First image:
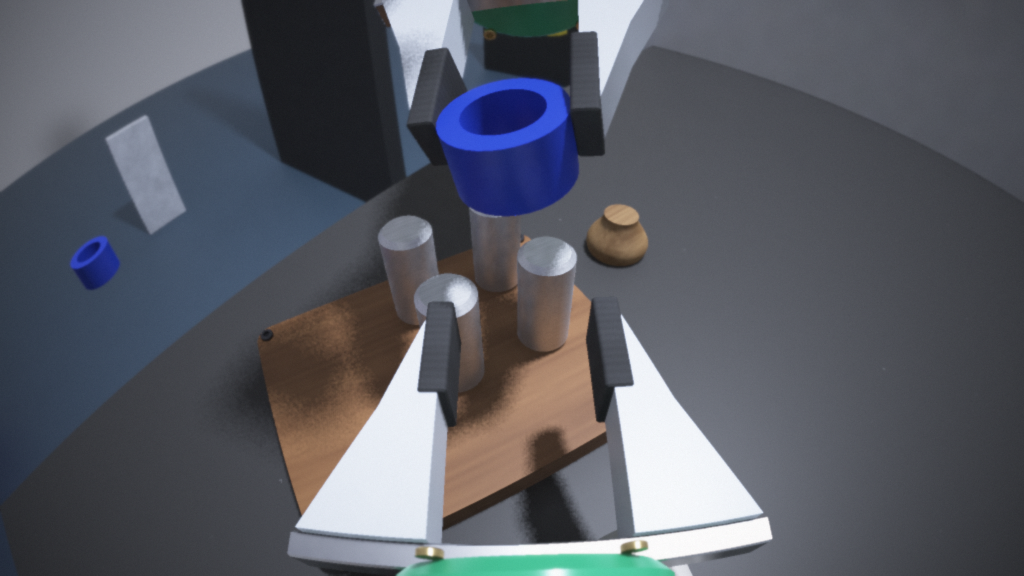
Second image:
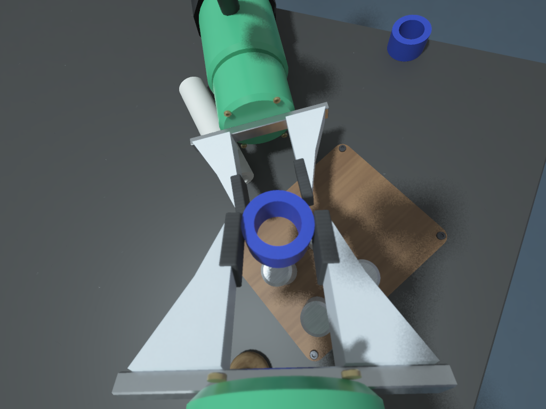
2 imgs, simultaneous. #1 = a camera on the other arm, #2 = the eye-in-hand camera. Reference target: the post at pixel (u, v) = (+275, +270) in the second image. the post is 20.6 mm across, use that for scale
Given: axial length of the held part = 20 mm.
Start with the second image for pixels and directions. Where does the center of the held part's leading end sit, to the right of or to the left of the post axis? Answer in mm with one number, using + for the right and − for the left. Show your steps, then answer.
Leading end at (277, 236), post at (275, 270)
Gap along the axis ≈ 39.3 mm
Pushed straight on, it lands at (286, 244)
Its miss has a component of 11.1 px to the right
Scale that way ≈ 1.52 px/mm
Offset = 11.1 / 1.52 = 7.3 mm
=> 7.3

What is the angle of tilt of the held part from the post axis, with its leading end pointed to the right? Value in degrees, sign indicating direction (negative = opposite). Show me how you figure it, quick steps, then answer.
Leading end at (277, 236)
20 mm back along its center line: (277, 222)
If it were straight, that would be at (271, 229)
The difference has a component of 6.5 px to the right
At about 2.2 px/mm, that's 6.5 / 2.2 = 3.0 mm
Its back end leans asin(3.0 / 20) = 9° that way, so its leading end points to the left
=> -9

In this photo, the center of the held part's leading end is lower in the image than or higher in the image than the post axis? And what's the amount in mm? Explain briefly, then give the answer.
Leading end at (277, 236), post at (275, 270)
Gap along the axis ≈ 39.3 mm
Pushed straight on, it lands at (286, 244)
Its miss has a component of 25.5 px toward the top of the picture
Scale that way ≈ 1.56 px/mm
Offset = 25.5 / 1.56 = 16.3 mm
=> Higher, 16.3 mm

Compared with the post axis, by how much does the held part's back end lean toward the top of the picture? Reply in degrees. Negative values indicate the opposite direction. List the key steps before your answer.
Leading end at (277, 236)
20 mm back along its center line: (277, 222)
If it were straight, that would be at (271, 229)
The difference has a component of 6.9 px toward the top of the picture
At about 2.19 px/mm, that's 6.9 / 2.19 = 3.2 mm
Its back end leans asin(3.2 / 20) = 9° that way, so its leading end points toward the bottom of the picture
=> 9
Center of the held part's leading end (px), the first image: (517, 174)
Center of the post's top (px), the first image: (547, 251)
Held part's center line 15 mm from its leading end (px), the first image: (506, 127)
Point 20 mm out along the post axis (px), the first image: (549, 203)
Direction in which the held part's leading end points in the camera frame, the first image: [0.18, 0.61, 0.77]
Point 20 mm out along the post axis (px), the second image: (270, 269)
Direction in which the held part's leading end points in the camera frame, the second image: [0.02, 0.41, 0.91]
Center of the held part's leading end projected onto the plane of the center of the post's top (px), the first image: (517, 281)

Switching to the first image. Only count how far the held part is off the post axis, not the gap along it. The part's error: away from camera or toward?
Toward the camera.

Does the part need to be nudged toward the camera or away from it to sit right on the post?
Away from it

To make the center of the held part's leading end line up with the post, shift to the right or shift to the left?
Right
